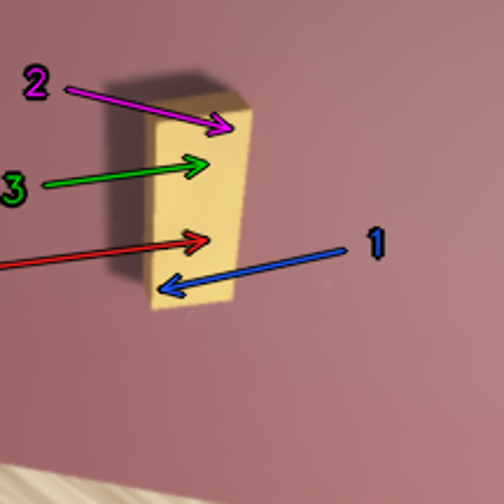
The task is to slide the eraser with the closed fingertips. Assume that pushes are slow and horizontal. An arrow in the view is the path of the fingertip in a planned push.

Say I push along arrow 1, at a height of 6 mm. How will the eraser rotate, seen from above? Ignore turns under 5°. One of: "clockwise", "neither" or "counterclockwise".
clockwise
